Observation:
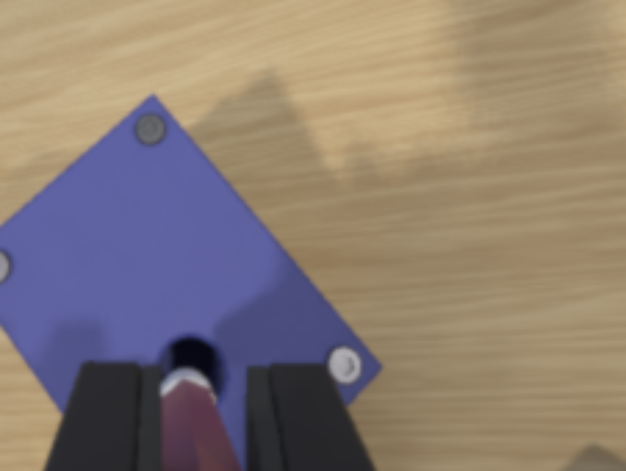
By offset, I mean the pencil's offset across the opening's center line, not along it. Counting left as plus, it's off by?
1.6 mm
